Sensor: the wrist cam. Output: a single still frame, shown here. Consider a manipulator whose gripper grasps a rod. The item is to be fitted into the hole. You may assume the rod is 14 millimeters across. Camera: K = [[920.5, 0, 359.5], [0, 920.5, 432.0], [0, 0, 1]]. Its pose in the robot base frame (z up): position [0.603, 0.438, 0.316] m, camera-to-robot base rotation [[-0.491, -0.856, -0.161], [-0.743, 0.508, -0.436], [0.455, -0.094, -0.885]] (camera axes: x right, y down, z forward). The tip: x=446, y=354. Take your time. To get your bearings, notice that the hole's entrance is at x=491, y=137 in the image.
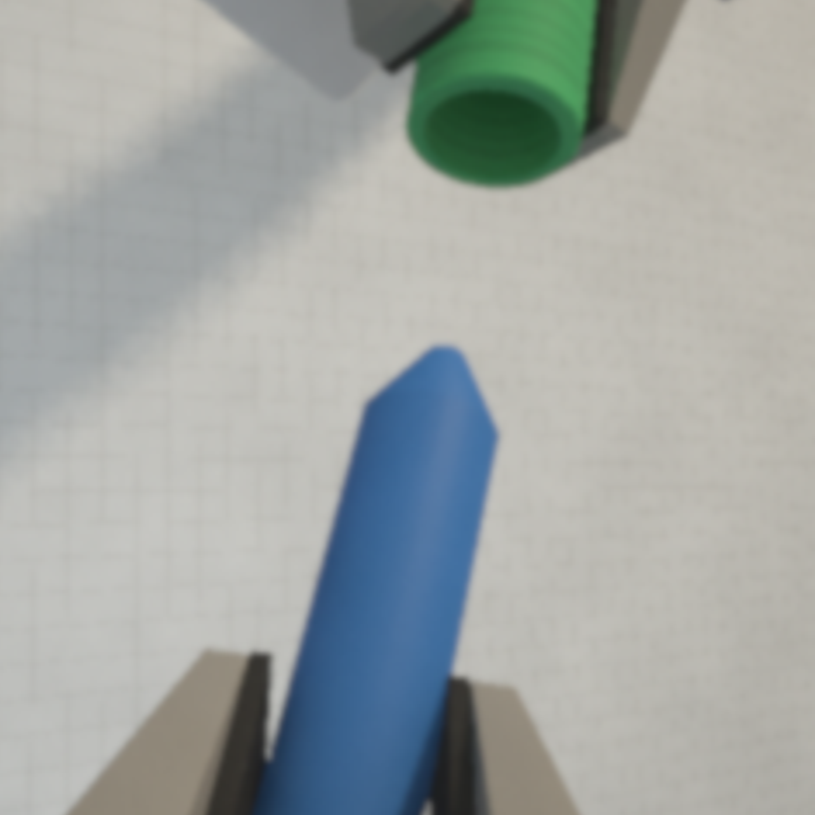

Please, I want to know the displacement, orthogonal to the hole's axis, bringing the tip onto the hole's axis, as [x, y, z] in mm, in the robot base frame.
[0.3, -0.3, 3.0]
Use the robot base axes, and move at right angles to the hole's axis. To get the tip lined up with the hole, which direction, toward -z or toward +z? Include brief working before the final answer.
Move to the right ≈ 1.6 mm, along [-0.59, -0.62, 0.52]
Move further from the camera ≈ -2.7 mm, along [-0.47, -0.26, -0.85]
z: 1.6 × 0.52 + -2.7 × -0.85 = 3.1 mm
Answer: +z
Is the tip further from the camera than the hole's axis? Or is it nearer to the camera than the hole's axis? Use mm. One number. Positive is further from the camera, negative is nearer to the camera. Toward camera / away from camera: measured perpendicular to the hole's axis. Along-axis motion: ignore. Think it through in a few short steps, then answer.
Tip at x=446, y=354, hole at x=491, y=137
Gap along the axis ≈ 25.8 mm
Pushed straight in, it lands at x=475, y=151
Its miss has a component of 15.2 px further from the camera
Scale that way ≈ 5.74 px/mm
Offset = 15.2 / 5.74 = 2.6 mm
Answer: 2.6
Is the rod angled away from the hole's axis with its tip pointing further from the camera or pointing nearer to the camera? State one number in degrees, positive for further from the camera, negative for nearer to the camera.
5
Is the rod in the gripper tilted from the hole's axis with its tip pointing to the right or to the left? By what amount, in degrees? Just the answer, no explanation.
4° right
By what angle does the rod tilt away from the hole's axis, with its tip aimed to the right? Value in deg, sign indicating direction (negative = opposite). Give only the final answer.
4
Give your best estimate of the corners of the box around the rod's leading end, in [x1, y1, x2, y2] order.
[427, 344, 465, 365]
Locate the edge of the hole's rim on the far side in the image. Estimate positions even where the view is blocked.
x=485, y=179
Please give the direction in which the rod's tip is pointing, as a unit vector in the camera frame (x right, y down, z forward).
[0.24, -0.88, 0.42]
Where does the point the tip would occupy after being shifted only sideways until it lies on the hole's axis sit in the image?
x=463, y=345
